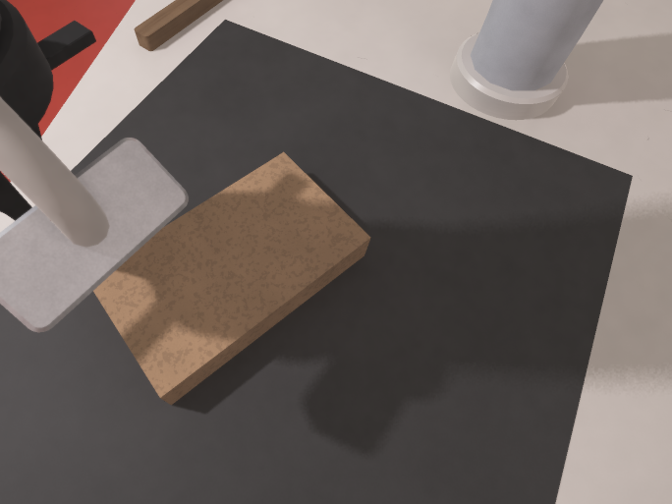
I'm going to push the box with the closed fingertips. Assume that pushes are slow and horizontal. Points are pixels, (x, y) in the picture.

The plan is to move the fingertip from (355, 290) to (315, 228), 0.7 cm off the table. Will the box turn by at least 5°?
Yes
